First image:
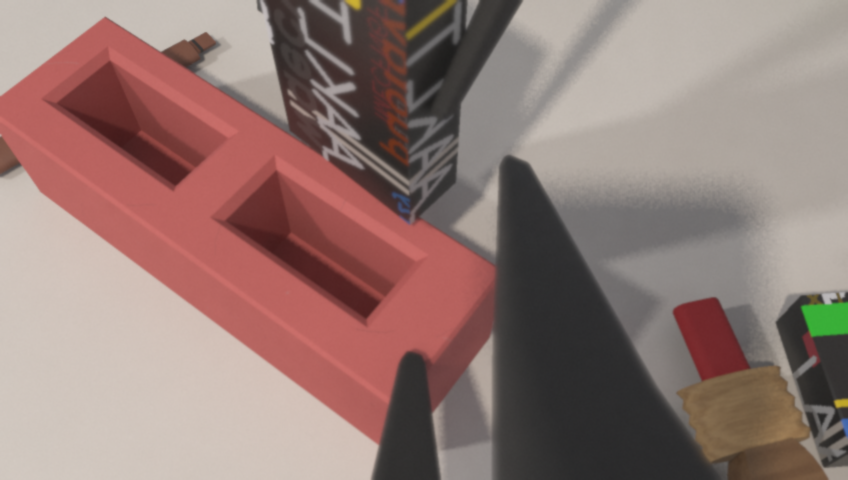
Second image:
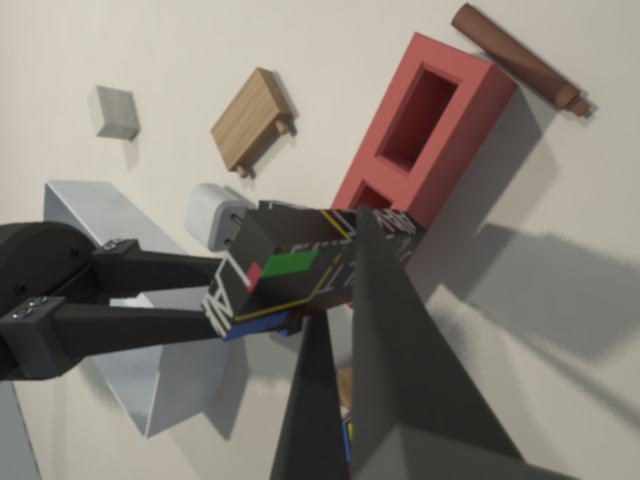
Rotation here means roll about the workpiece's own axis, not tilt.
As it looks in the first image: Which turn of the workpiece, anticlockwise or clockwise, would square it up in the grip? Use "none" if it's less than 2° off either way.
Anticlockwise

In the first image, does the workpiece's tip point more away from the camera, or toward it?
Away
